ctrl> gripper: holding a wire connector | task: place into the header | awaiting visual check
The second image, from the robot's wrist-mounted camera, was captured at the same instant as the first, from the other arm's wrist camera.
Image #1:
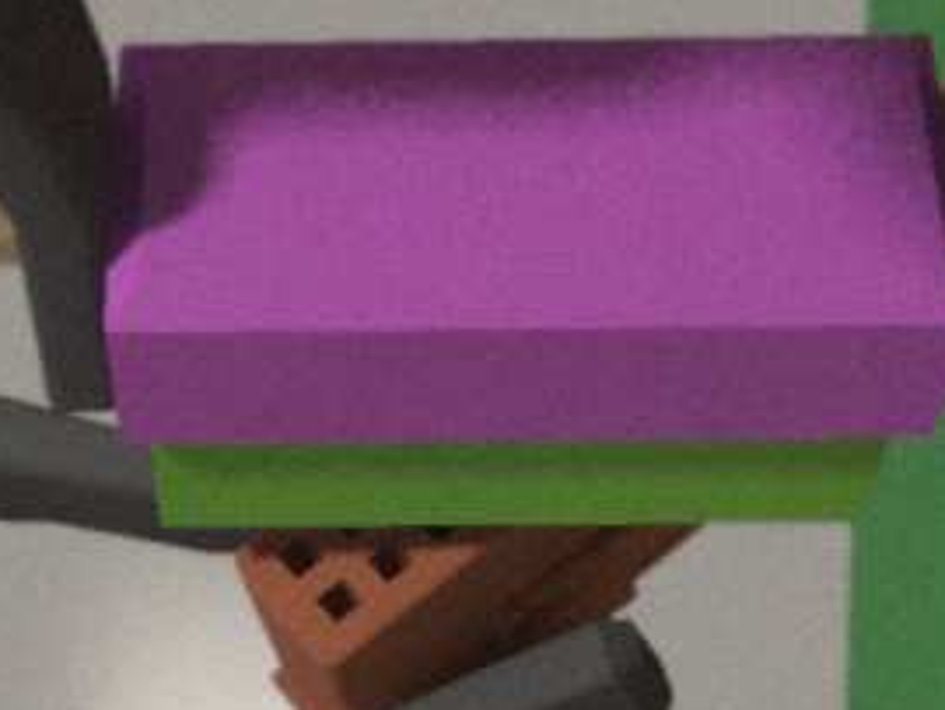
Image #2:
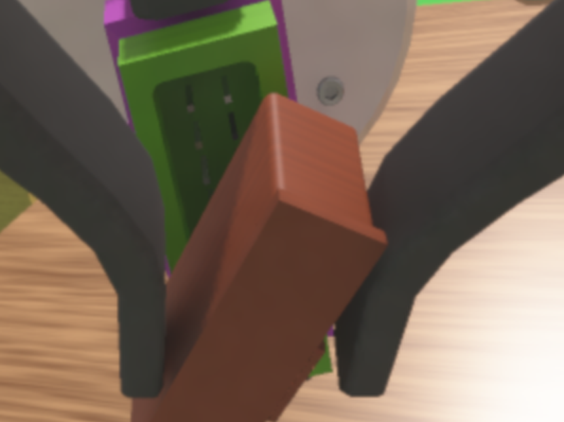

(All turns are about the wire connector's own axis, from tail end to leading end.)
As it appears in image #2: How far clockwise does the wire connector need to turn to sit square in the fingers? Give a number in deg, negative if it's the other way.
-23
